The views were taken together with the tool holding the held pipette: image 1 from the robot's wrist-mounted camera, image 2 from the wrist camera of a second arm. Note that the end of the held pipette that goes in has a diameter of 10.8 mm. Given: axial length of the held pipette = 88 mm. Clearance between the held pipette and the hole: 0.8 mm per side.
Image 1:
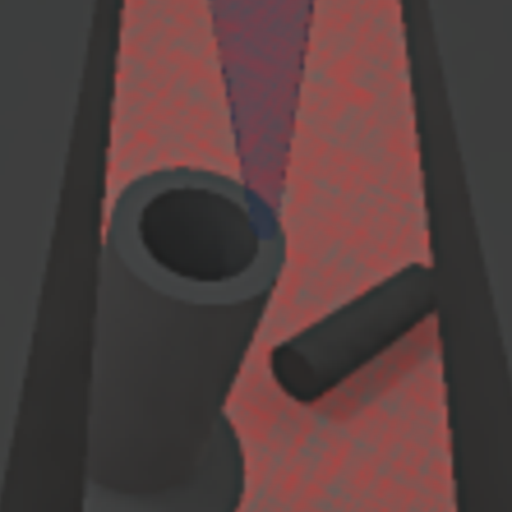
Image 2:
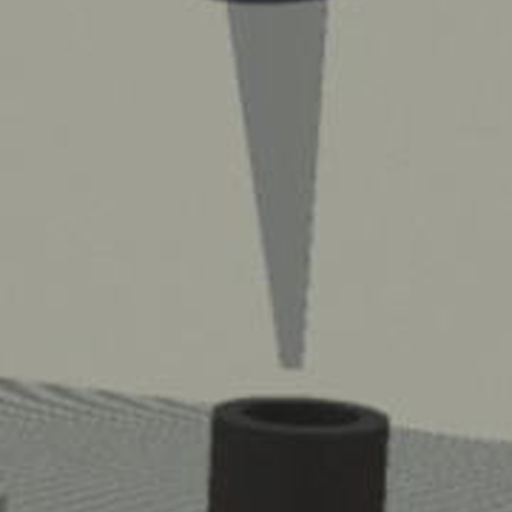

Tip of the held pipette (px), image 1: (264, 231)
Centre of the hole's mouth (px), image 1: (199, 233)
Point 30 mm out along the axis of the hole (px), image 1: (272, 15)
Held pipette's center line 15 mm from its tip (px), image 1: (263, 122)
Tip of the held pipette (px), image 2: (291, 367)
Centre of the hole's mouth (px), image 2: (300, 414)
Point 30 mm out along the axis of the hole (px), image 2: (314, 119)
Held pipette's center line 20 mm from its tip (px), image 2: (283, 166)
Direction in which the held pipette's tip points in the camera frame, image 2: [0.04, 0.96, -0.26]
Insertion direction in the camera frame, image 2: [-0.05, 1.00, -0.03]
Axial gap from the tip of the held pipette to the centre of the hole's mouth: 5.8 mm
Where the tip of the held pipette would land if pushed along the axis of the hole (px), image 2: (289, 426)
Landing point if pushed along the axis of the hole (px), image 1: (250, 267)
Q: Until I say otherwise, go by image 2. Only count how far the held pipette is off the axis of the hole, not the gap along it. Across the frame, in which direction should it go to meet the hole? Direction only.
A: right
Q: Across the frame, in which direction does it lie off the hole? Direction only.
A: left
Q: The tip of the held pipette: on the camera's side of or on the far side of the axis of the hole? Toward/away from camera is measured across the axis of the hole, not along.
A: Camera's side
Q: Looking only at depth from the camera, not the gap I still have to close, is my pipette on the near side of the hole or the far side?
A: It's on the near side.
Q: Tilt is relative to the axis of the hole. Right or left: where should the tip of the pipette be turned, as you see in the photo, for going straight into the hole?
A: left
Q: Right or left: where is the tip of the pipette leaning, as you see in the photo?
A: right
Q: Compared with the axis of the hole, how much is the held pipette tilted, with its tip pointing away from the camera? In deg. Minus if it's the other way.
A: -14
